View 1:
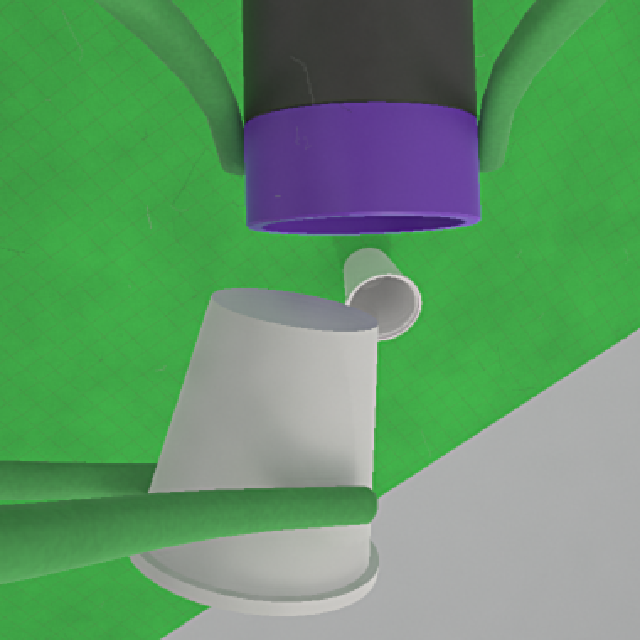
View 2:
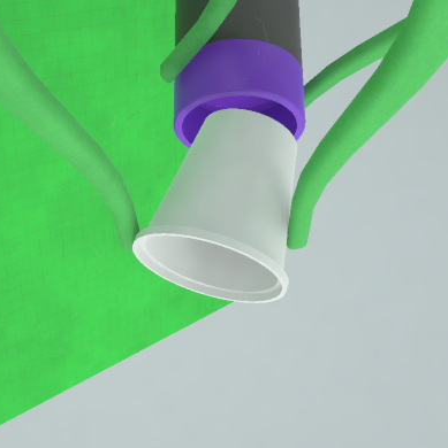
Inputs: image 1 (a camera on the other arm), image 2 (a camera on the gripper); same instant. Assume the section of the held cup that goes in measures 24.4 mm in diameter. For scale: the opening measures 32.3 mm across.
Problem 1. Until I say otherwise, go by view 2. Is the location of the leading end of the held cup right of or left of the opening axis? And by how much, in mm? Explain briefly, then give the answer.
Tip at (249, 138), opening at (239, 128)
Gap along the axis ≈ 12.9 mm
Pushed straight in, it lands at (248, 94)
Its miss has a component of 10.1 px right
Scale that way ≈ 3.71 px/mm
Offset = 10.1 / 3.71 = 2.7 mm
So: 2.7 mm right
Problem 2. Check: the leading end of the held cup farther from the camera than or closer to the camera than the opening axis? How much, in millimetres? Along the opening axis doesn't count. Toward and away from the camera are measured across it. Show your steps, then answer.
View 2: tip at (249, 138), opening at (239, 128)
View 1: tip at (295, 308), opening at (363, 225)
Let g be the gap along the axis, d the offset away from view 2's camera, and s the offset to the right in view 2
s ≈ 2.7 mm
In view 2 it looks 2.4 mm out along the axis: 0.85 g + 0.52 d = 2.4
In view 1 it looks -10.2 mm across the axis (right is positive): 0.73 d + 0.68 s = -10.2
Solving: g = 12.9 mm, d = -16.5 mm
So: 16.5 mm closer
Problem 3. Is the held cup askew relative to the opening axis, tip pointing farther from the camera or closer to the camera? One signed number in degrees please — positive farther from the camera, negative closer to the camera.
1
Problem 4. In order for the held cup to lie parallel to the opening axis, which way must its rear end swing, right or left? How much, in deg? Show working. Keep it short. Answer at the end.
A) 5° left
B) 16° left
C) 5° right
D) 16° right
Tip at (249, 138)
30 mm back along its center line: (217, 243)
If it were straight, that would be at (252, 248)
The difference has a component of 35.3 px left
At about 4.2 px/mm, that's 35.3 / 4.2 = 8.4 mm
Its rear end leans asin(8.4 / 30) = 16° that way, so its tip points right
So: D
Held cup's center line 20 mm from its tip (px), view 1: (272, 440)
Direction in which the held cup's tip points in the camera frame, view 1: [0.18, -0.98, -0.12]
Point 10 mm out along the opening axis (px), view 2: (240, 160)
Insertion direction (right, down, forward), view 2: [-0.01, -0.94, 0.34]
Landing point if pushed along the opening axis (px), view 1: (293, 219)
